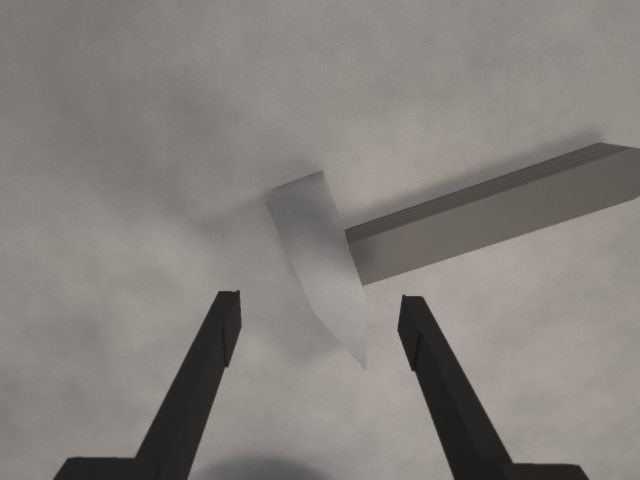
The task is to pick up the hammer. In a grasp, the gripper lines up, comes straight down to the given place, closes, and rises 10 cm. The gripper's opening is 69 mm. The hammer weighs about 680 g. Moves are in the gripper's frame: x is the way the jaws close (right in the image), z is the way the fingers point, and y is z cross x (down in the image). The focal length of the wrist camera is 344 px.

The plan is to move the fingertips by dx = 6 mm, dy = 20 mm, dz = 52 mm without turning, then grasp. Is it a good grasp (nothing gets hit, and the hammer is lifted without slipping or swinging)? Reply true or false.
true
